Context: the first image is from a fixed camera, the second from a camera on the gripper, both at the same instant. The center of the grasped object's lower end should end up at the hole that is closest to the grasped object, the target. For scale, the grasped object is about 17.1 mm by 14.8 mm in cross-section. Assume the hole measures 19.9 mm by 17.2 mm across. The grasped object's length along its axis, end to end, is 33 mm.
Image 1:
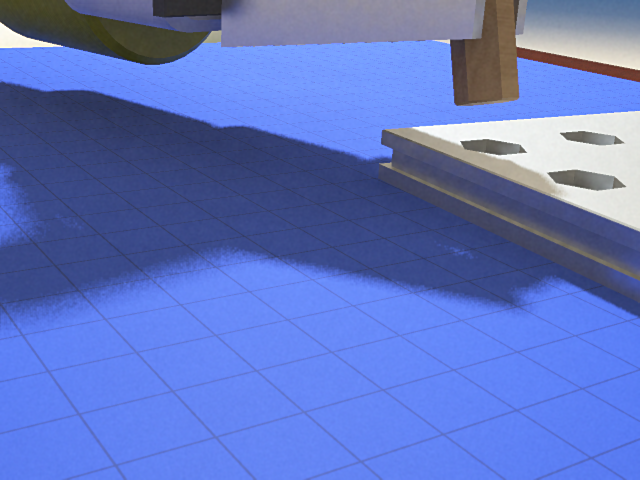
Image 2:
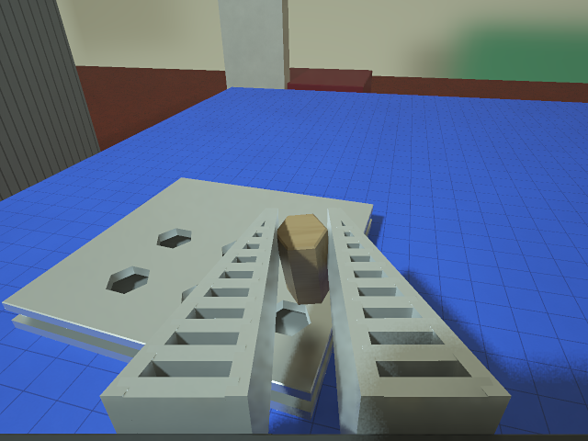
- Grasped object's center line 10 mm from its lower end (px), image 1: (484, 65)
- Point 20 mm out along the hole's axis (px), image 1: (501, 75)
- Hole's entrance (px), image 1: (492, 146)
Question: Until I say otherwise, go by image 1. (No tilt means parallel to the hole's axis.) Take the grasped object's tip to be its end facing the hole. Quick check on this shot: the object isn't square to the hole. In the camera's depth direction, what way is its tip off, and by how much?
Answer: Toward the camera, 13°
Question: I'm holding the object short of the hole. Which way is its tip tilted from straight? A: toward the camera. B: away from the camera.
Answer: A
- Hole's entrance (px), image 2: (286, 317)
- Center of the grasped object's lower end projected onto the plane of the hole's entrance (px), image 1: (481, 152)
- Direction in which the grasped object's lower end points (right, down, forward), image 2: [0.11, 0.69, 0.72]
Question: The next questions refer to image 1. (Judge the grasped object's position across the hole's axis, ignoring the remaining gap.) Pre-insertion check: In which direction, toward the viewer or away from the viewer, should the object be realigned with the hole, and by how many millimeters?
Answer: Away from the viewer, 8.6 mm
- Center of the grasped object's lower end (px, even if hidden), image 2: (309, 287)
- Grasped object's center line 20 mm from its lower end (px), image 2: (304, 255)
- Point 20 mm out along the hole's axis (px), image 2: (285, 277)
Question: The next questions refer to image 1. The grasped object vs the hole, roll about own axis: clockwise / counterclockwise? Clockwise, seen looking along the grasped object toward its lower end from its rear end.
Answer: Counterclockwise
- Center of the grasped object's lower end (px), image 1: (486, 103)
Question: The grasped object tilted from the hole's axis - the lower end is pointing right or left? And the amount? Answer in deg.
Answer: 11 degrees right
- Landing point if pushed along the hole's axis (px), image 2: (309, 313)
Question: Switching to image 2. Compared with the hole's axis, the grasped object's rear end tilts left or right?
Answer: Left
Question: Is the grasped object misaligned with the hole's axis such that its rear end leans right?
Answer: No
